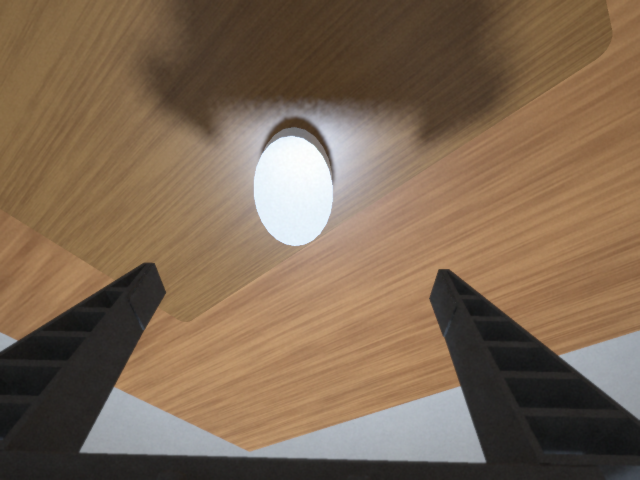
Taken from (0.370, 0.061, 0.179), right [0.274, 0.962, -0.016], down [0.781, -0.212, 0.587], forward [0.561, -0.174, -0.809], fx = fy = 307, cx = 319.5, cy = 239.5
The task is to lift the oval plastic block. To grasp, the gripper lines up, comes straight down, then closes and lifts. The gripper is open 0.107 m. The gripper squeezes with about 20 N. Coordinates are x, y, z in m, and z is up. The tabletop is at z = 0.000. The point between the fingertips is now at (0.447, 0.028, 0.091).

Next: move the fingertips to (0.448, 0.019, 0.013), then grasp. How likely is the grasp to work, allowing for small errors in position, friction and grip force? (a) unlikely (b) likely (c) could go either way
c

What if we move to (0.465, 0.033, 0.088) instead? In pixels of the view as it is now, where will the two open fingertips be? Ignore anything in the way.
(199, 298) and (447, 303)

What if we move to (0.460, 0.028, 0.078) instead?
(189, 277) and (426, 282)

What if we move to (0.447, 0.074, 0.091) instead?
(270, 254) and (563, 260)

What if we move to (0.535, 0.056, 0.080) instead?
(299, 364) and (488, 369)

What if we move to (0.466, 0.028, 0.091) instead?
(185, 309) and (436, 315)

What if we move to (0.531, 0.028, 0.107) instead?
(241, 417) and (453, 422)

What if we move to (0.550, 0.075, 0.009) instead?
(336, 287) and (474, 290)

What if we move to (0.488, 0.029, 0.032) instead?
(241, 259) and (412, 263)
